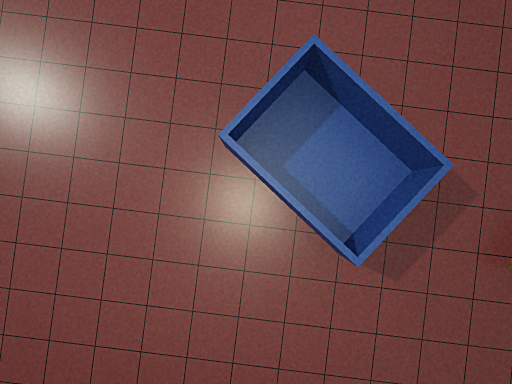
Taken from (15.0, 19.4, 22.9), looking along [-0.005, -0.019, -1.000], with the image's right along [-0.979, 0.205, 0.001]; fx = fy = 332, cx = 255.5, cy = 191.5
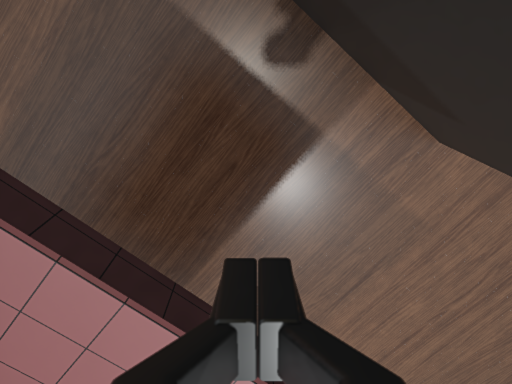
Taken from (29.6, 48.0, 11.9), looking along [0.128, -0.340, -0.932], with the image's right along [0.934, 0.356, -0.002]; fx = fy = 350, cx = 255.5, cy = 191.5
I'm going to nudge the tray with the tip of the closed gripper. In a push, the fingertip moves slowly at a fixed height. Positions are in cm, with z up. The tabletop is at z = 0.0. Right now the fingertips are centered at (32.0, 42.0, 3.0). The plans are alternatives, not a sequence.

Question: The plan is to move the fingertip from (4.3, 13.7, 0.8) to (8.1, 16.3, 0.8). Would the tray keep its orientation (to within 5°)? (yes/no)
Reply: yes

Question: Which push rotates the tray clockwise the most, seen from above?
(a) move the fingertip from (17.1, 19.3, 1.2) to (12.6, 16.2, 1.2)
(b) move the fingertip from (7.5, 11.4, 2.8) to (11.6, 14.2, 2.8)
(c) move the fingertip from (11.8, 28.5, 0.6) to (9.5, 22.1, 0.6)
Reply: (a)
